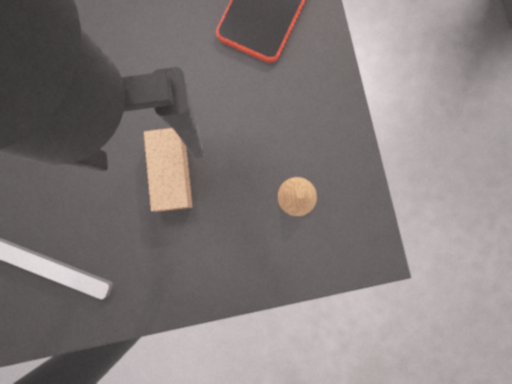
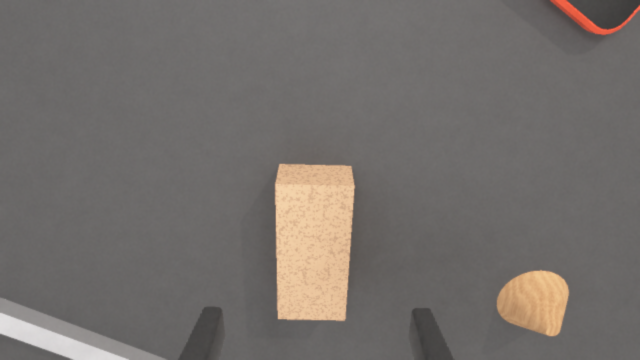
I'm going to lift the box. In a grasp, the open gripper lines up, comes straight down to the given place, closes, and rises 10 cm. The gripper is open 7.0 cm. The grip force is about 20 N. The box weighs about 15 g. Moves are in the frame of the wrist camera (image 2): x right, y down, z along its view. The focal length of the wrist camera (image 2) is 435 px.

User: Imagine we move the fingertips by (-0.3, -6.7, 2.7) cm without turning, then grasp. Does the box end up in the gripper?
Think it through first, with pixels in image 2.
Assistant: Open fingertips: (230, 150) and (390, 151)
Their height above the table: 1.6 cm
Way in: clear.
Between the pads: nothing. They close 0.5 cm to the side of it.
Answer: No
